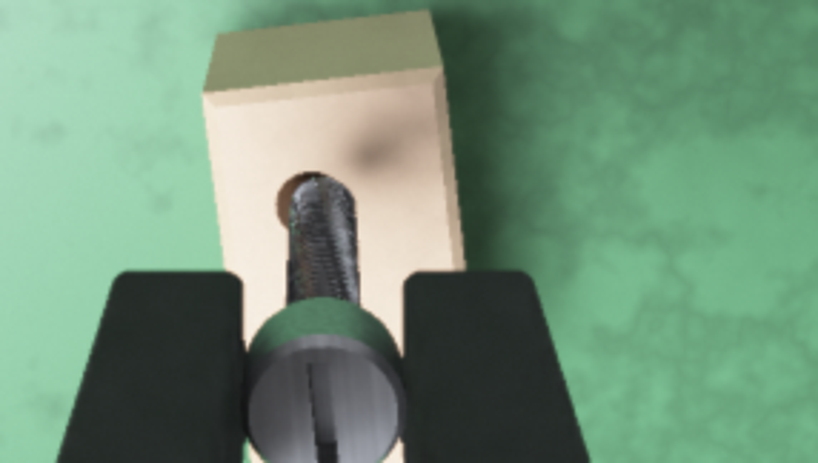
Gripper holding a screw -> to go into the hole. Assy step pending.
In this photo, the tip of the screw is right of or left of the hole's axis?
Right
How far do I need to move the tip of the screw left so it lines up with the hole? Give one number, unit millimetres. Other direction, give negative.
1.1
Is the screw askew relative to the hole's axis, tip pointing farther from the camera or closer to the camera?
Closer
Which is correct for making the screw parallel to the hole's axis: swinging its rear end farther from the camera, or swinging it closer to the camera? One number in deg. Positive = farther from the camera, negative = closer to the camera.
-3
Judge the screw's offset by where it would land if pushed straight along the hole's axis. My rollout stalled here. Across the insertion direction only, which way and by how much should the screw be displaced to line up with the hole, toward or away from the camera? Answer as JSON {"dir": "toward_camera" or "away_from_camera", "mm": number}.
{"dir": "away_from_camera", "mm": 3.1}
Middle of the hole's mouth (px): (311, 205)
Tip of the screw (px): (322, 207)
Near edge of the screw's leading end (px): (323, 176)
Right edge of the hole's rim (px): (347, 206)
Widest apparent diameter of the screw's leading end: 66 px
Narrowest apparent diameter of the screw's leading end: 60 px
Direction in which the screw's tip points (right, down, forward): [0.00, -0.21, 0.98]
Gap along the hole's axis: 8.6 mm
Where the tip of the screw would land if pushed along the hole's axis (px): (323, 173)
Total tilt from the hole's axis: 3 degrees
